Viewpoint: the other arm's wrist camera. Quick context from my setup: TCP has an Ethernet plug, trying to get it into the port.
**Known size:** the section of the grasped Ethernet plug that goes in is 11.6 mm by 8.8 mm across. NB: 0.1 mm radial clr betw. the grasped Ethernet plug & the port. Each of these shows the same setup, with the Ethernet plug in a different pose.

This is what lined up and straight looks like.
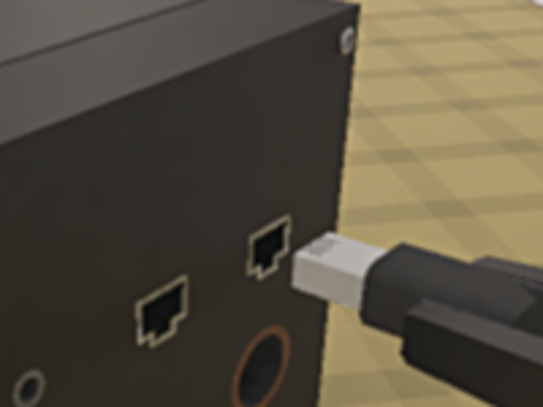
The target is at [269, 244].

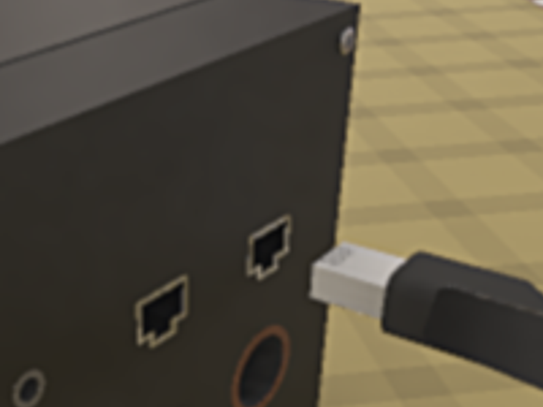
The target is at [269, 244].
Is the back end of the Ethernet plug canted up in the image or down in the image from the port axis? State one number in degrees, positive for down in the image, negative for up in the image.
-2
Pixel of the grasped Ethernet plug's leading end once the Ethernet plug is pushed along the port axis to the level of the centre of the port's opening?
[276, 251]
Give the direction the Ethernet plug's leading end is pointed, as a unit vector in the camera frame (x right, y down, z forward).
[-0.78, -0.35, 0.52]
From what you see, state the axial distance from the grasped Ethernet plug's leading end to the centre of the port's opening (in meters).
0.0115 m

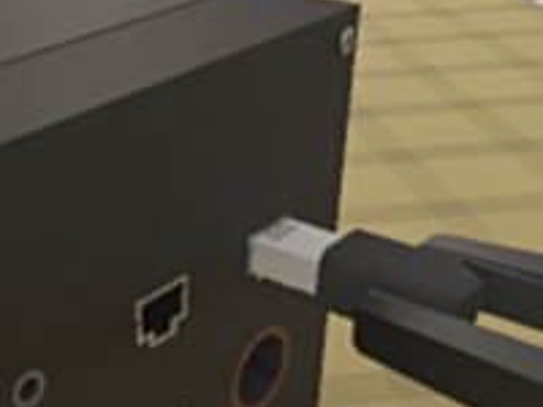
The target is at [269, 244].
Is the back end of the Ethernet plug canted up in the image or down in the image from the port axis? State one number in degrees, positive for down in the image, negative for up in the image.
0
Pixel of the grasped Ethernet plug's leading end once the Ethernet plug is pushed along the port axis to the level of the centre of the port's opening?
[269, 244]
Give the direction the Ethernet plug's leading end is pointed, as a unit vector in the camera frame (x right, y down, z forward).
[-0.75, -0.38, 0.55]
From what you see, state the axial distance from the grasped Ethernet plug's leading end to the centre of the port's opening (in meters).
0.0002 m

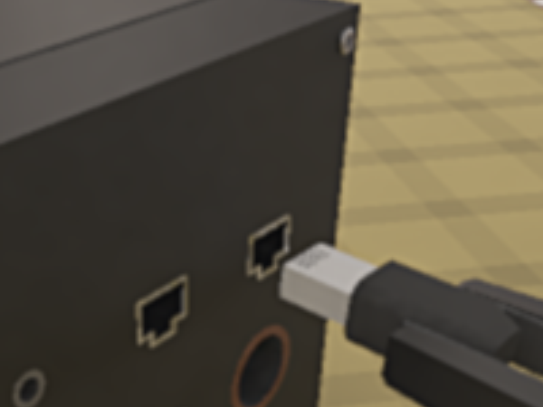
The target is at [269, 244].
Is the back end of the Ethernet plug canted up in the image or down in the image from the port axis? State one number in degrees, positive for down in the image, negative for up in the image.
4
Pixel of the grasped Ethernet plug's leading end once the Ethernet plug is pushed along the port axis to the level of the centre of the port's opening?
[261, 256]
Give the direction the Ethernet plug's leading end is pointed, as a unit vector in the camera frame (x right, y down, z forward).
[-0.73, -0.44, 0.53]
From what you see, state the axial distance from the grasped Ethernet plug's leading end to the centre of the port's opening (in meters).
0.0087 m

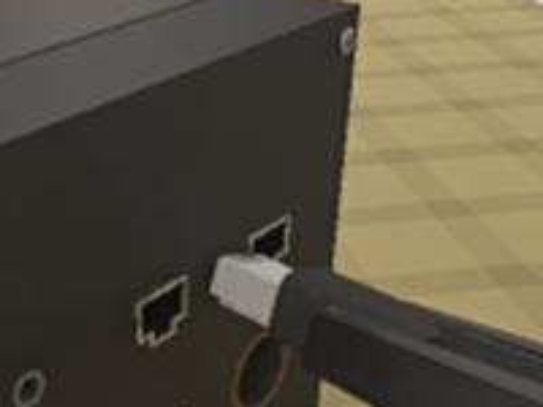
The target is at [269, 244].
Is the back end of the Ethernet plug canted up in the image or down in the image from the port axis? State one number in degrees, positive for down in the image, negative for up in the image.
4
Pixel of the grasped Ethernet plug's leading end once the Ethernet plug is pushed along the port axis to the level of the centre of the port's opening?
[226, 269]
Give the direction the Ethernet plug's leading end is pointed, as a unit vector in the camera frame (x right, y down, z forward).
[-0.66, -0.43, 0.62]
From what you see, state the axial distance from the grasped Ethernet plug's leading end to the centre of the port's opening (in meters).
0.0020 m

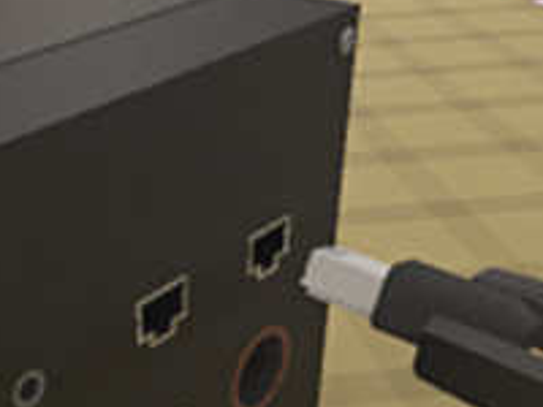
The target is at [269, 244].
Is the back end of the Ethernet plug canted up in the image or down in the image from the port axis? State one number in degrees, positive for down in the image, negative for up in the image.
2
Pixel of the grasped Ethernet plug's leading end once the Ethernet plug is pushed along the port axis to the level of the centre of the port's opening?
[278, 250]
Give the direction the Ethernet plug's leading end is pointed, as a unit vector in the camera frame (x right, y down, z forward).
[-0.79, -0.41, 0.45]
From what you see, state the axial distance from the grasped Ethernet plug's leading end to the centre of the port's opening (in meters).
0.0095 m

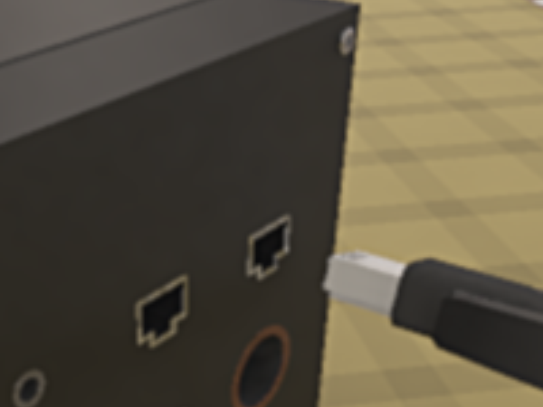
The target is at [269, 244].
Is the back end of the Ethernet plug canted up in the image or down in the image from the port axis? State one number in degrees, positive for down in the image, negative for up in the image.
-1
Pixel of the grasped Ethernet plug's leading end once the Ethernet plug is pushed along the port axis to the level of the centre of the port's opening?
[300, 255]
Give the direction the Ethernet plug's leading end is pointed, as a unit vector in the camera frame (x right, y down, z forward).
[-0.77, -0.35, 0.53]
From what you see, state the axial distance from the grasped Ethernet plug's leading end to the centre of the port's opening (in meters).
0.0095 m

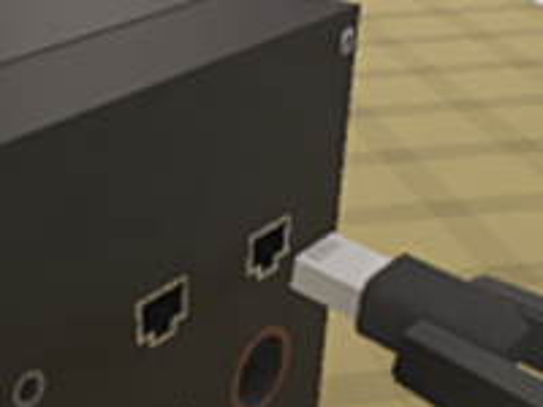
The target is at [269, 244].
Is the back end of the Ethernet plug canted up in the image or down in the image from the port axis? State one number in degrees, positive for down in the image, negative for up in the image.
7
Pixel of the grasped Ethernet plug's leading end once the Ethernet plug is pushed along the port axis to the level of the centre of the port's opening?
[268, 244]
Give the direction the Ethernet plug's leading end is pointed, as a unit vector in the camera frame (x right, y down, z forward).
[-0.71, -0.48, 0.51]
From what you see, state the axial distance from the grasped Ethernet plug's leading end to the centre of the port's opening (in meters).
0.0098 m
